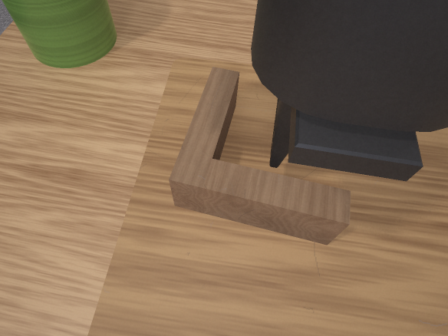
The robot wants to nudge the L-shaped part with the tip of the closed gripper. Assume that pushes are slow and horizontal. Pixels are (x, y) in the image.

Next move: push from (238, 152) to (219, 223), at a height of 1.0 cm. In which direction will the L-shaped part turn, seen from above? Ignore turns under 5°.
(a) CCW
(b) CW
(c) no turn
c
